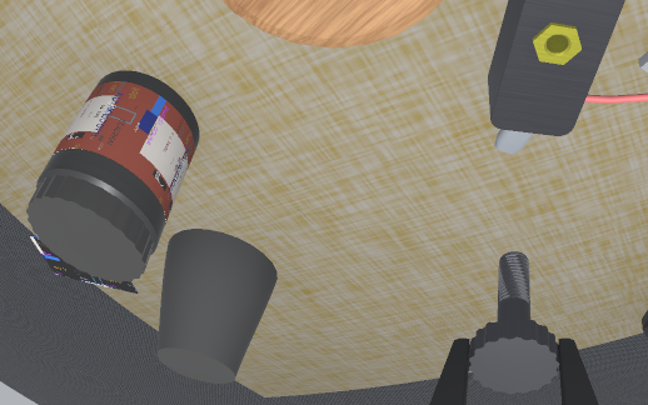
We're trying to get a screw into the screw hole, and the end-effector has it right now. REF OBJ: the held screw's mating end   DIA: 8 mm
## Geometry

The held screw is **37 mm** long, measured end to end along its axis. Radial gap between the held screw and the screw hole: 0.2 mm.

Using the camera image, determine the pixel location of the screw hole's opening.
(557,45)

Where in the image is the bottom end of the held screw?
(514,262)

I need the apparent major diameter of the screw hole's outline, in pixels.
22

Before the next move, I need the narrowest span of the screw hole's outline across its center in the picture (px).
18

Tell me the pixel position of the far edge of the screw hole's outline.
(558,54)

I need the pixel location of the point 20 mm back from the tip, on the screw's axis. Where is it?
(513,314)

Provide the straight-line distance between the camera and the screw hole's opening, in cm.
21.4 cm

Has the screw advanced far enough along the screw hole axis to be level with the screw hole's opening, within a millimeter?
no

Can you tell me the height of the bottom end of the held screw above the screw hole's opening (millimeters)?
90

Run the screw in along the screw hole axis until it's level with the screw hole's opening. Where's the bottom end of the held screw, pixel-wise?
(495,58)

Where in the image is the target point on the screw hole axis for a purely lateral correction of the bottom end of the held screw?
(603,245)

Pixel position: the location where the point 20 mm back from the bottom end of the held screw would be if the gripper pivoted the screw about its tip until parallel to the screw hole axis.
(520,329)

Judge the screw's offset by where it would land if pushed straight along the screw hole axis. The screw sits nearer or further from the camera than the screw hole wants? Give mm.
Further, 1 mm.

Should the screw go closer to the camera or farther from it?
Closer

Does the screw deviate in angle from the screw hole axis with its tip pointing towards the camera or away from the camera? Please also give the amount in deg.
18° away

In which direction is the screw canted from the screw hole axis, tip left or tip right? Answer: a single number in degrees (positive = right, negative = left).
2

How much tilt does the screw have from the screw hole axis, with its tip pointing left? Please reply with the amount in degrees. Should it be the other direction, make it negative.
-2
